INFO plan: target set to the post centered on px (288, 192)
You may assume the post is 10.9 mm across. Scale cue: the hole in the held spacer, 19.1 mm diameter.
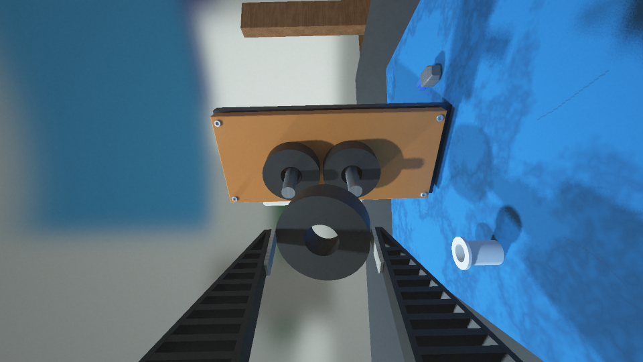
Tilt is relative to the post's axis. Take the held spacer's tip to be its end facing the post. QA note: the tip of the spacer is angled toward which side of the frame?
Right

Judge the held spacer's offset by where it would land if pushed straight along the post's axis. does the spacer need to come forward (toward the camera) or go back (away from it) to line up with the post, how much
back, 15 mm

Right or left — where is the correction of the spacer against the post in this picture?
Left

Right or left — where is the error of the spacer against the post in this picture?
Right

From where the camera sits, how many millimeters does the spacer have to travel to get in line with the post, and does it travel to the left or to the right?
28 mm, to the left

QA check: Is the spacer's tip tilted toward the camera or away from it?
The tip is tilted 10° away from the camera.

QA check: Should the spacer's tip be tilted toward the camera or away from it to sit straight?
The tip should be tilted 10° toward the camera.

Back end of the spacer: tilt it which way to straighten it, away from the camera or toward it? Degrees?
Away from the camera, 10°
